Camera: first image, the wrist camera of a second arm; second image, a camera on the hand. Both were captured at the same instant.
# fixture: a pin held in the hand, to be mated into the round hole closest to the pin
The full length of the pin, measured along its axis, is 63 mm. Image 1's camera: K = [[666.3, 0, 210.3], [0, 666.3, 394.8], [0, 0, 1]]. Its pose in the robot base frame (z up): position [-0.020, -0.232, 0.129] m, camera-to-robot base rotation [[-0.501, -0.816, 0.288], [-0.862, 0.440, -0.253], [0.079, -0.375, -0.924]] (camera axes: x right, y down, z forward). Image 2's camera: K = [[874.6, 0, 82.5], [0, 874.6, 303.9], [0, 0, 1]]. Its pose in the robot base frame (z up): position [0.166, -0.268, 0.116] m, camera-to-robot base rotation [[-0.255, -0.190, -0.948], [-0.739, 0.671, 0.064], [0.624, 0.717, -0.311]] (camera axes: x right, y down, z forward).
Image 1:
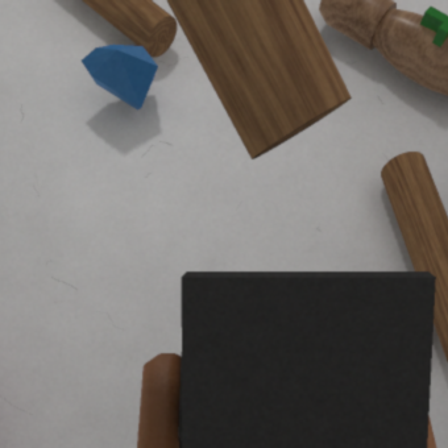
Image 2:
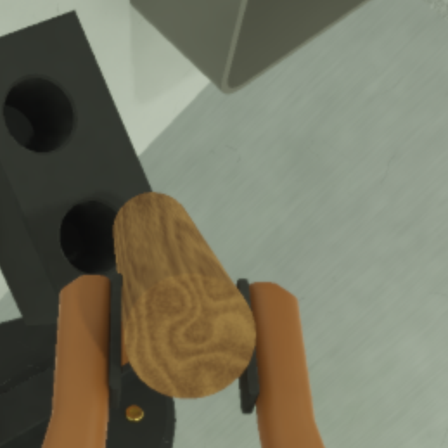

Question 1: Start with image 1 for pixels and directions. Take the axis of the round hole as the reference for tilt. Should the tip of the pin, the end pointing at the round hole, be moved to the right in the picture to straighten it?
No
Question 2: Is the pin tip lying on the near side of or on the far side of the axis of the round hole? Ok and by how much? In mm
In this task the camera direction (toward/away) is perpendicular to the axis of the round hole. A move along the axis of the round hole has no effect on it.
1.8 mm to the near side
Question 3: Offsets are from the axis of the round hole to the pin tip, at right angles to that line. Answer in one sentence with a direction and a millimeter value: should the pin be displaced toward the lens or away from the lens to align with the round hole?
It should be displaced 1.8 mm away from the lens.
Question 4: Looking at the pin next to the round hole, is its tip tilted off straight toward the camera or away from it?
Its tip is tilted off away from the camera.
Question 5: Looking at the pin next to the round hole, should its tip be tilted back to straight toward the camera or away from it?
Its tip should be tilted back toward the camera.
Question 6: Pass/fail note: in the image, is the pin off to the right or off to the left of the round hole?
Off to the right
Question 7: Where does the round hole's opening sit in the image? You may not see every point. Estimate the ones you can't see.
(278, 274)
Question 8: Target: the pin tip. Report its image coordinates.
(300, 129)
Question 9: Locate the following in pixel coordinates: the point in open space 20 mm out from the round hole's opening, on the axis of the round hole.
(280, 107)
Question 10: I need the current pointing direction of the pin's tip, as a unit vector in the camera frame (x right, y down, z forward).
[0.50, 0.84, 0.22]
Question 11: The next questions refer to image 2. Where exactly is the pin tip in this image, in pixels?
(152, 231)
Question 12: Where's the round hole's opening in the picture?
(94, 237)
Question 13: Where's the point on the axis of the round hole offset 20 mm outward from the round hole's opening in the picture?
(146, 223)
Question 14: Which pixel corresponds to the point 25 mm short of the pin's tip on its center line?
(162, 261)
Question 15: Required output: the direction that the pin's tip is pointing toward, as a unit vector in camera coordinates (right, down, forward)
[0.02, -0.25, 0.97]
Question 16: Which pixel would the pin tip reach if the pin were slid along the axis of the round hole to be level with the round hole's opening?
(108, 242)
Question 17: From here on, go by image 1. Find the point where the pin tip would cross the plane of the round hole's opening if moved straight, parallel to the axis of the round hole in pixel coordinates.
(297, 273)
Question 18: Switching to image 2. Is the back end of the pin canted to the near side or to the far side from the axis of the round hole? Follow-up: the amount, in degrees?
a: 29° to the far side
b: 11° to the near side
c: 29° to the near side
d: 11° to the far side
c
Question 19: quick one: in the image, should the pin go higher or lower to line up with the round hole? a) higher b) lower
a
